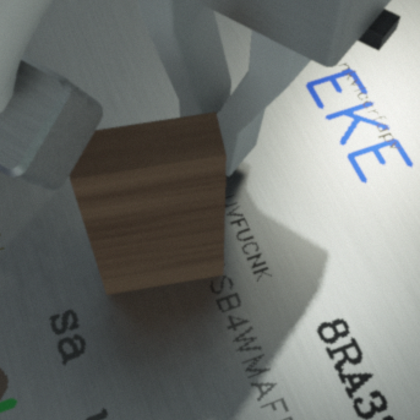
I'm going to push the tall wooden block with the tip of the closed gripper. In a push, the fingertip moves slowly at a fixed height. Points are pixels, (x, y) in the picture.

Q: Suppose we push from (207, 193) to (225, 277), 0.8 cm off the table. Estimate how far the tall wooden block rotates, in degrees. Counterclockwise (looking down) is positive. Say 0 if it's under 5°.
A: -55
